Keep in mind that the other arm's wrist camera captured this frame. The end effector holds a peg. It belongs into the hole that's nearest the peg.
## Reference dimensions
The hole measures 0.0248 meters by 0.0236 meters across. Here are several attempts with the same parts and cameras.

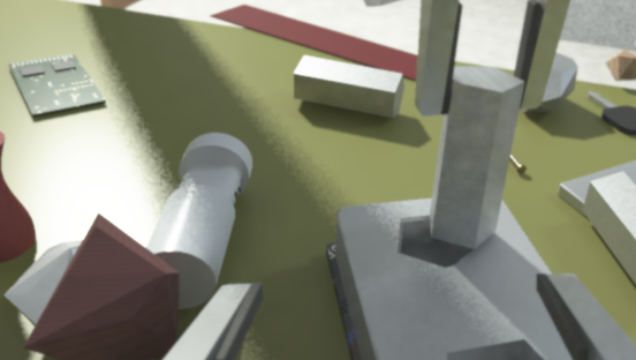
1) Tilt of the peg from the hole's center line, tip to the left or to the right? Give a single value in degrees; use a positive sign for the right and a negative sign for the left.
-0.1
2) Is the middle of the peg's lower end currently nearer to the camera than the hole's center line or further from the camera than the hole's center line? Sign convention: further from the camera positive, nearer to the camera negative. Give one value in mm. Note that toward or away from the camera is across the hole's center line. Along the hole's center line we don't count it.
6
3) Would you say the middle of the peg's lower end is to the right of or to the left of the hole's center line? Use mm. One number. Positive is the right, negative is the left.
7
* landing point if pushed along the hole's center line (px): (459, 230)
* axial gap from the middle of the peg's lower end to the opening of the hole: 1 mm

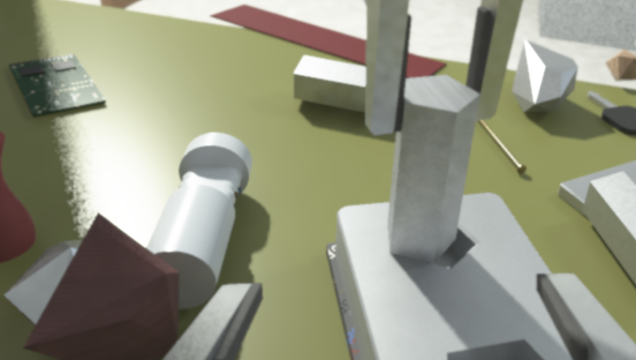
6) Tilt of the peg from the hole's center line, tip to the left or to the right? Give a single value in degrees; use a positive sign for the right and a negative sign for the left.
-0.3
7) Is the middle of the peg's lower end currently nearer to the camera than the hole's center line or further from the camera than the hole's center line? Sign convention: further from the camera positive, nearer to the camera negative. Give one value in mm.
-1
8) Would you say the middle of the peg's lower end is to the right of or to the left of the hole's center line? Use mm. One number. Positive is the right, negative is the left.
-5
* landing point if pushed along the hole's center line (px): (418, 238)
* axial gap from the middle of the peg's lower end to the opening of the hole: 0 mm

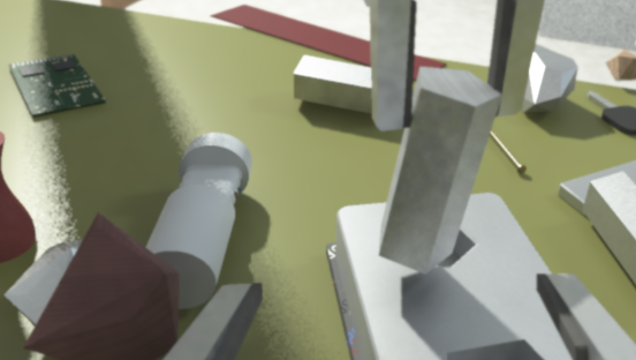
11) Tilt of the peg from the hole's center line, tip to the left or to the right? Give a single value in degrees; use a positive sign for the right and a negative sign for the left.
-7.1
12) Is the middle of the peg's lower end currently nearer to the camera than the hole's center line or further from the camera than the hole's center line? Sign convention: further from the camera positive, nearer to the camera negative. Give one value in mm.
-15
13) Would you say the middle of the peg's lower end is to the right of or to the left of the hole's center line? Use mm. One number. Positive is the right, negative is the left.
-7
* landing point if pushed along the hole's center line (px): (409, 268)
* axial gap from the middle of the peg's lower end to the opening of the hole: 8 mm

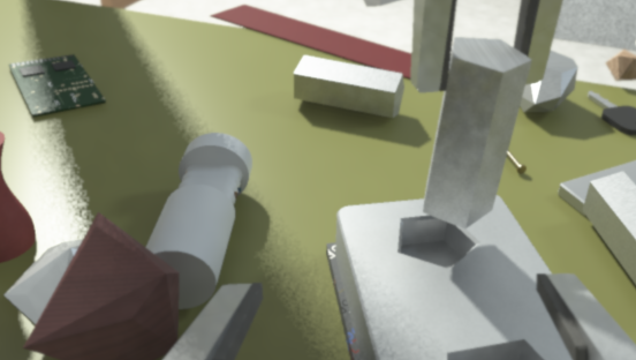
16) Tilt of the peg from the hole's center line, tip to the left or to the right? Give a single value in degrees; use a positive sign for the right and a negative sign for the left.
-3.0
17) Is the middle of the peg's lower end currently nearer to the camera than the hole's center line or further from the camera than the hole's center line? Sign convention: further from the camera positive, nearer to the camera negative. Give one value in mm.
3
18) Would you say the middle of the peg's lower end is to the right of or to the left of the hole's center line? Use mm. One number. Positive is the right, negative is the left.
4
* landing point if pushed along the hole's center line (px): (449, 234)
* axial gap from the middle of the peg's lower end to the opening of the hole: 12 mm

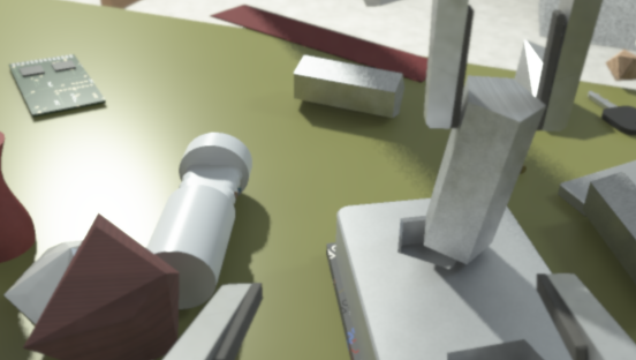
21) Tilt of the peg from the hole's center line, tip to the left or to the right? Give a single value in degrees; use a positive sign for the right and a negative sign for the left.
-7.3
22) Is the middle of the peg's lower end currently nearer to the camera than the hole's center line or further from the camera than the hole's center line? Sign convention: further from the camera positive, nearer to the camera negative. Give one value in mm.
-2
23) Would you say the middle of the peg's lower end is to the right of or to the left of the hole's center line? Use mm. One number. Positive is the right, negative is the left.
6
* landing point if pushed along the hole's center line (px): (453, 245)
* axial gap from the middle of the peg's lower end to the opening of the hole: 4 mm

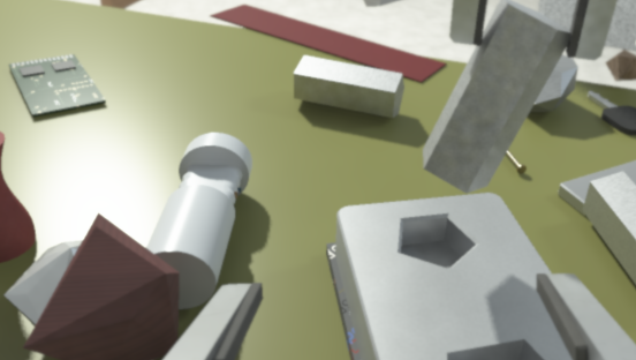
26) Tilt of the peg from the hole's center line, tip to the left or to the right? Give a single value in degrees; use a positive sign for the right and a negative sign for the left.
-18.6
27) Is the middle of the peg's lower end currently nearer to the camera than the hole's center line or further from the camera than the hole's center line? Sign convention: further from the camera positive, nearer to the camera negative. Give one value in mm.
1
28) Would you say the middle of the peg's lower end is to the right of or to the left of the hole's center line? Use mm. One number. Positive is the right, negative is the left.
2
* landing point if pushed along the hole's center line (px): (442, 237)
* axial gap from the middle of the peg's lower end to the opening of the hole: 25 mm

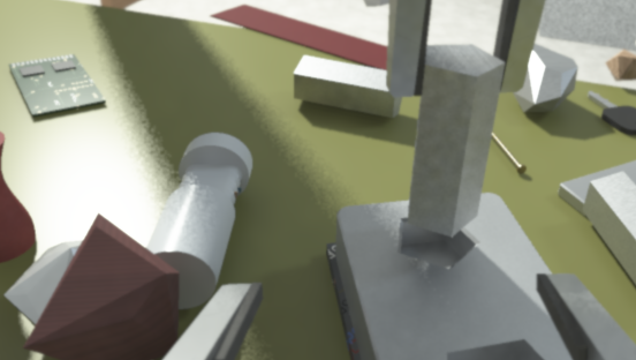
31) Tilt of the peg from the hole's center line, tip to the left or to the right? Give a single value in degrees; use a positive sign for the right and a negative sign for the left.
0.0
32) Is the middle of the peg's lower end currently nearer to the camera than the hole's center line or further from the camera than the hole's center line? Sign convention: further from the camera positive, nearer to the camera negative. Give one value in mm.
0
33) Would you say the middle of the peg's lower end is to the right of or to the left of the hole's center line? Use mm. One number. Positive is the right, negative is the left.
0
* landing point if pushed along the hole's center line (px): (435, 238)
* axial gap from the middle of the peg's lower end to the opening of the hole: 10 mm

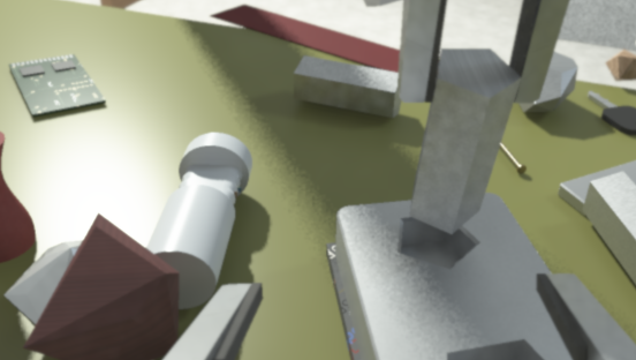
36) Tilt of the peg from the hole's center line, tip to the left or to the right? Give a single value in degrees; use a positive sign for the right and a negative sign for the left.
-4.1
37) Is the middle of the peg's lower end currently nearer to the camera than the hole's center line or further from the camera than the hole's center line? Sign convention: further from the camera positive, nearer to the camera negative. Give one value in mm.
2
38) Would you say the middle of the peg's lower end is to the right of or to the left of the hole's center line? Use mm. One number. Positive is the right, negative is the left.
1
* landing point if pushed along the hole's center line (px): (437, 233)
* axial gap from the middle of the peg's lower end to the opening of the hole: 12 mm
